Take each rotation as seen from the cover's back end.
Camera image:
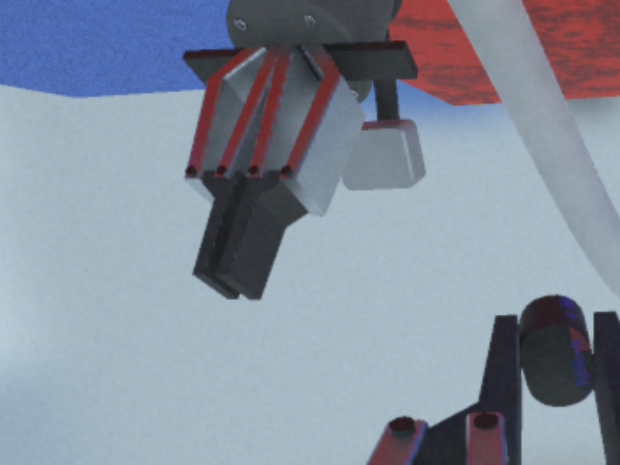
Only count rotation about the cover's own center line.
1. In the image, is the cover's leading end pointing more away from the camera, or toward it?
away

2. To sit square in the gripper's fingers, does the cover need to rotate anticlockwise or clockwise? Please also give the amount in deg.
12° clockwise

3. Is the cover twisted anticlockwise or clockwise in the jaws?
anticlockwise
